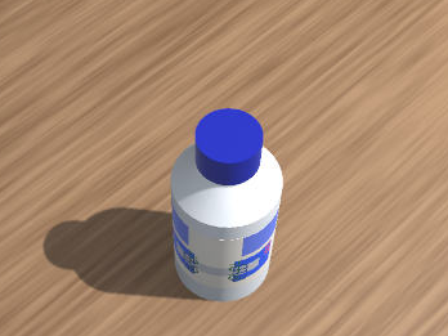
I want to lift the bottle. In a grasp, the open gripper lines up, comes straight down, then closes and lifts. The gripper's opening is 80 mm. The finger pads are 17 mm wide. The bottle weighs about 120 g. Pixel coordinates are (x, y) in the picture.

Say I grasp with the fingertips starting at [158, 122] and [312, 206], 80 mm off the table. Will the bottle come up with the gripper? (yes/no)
yes
